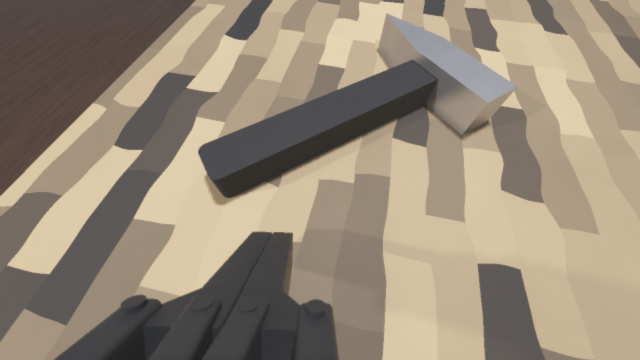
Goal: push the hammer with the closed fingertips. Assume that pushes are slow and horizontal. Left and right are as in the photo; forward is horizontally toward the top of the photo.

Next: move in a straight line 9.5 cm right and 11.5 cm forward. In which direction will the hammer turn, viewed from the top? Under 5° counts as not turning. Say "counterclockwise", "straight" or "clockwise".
clockwise
